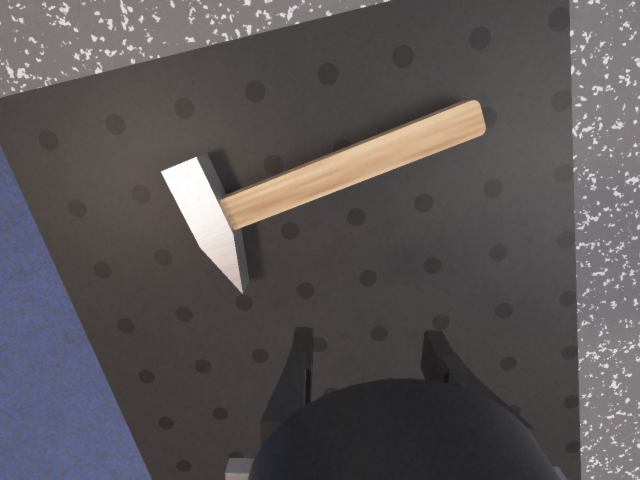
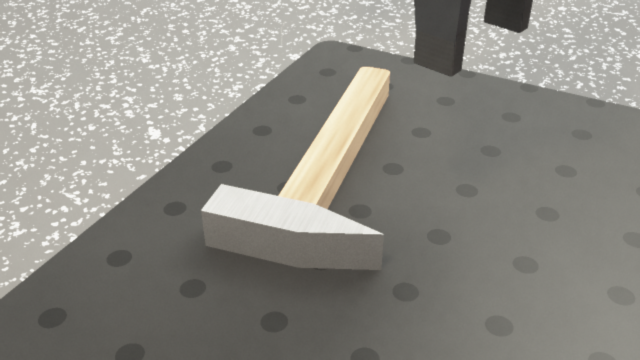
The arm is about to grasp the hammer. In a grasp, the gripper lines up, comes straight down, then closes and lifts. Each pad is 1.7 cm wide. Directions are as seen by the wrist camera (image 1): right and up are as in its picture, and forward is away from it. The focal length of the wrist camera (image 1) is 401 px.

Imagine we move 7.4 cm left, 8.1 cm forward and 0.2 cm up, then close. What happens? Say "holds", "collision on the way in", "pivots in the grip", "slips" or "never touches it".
never touches it

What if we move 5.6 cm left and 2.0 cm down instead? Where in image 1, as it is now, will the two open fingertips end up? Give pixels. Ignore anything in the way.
(188, 390) and (297, 393)
